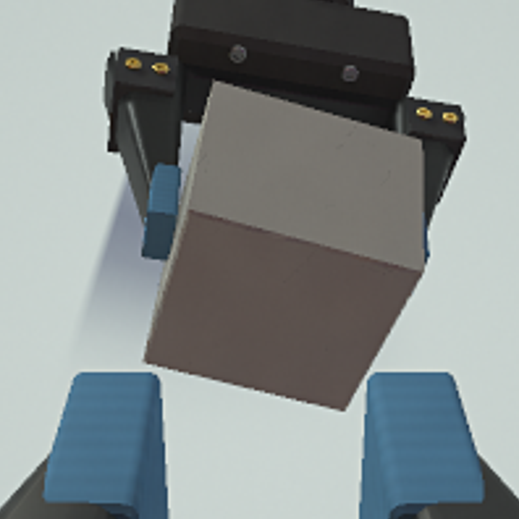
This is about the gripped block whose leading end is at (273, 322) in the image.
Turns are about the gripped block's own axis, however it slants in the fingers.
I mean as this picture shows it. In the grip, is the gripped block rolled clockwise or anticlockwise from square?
clockwise
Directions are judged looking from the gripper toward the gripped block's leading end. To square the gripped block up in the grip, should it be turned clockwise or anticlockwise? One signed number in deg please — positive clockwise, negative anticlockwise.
4
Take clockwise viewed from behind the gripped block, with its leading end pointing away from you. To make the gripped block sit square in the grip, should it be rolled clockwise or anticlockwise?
clockwise
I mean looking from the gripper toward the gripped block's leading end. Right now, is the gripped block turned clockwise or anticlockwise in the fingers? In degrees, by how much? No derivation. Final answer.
4° anticlockwise
